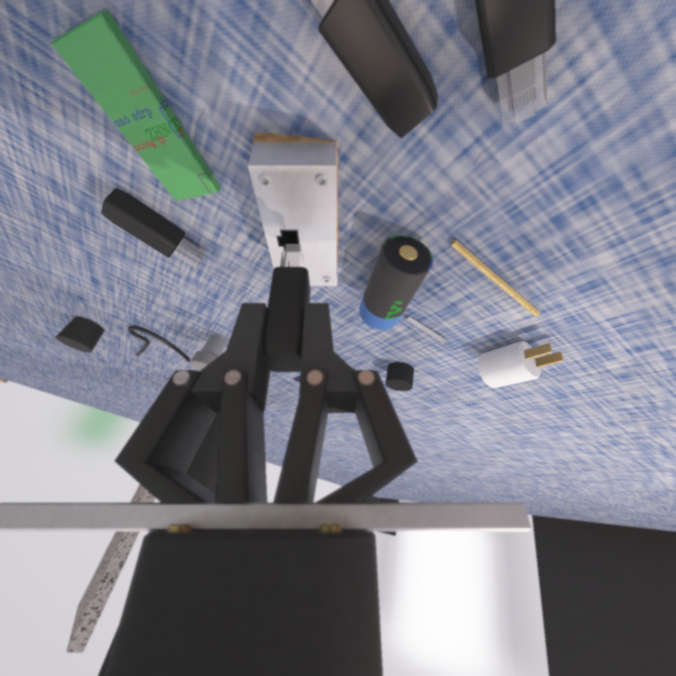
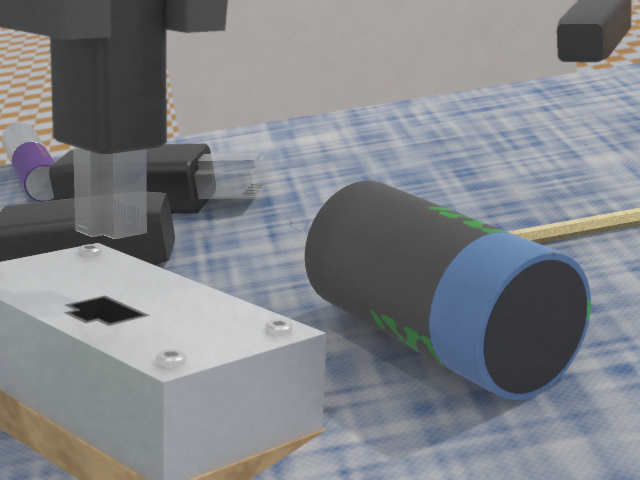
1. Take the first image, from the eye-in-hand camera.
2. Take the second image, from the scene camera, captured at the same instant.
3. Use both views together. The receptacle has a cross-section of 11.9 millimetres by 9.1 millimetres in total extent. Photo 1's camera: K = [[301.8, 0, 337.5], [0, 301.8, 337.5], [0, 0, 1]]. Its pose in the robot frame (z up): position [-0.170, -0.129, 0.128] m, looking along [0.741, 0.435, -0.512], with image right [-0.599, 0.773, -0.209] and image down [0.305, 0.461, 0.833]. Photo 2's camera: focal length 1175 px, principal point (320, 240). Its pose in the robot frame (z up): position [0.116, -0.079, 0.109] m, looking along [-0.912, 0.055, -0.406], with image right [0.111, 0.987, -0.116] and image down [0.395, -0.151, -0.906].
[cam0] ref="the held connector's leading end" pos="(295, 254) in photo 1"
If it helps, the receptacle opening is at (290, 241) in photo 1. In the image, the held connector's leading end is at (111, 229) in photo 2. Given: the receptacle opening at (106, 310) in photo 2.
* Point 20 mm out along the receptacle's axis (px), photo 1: (287, 272)
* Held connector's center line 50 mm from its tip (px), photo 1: (284, 354)
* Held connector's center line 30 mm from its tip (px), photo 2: (108, 52)
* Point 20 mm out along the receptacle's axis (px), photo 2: (105, 195)
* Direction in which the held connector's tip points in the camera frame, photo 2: [-0.03, 0.96, 0.27]
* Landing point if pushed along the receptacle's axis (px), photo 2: (111, 300)
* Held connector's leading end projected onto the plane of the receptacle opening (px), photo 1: (297, 234)
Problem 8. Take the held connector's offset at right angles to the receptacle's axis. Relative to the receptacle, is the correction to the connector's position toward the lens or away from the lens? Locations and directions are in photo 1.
Away from the lens
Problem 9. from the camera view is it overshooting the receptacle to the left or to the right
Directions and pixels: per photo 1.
to the right
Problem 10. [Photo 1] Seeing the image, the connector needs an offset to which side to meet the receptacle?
The left
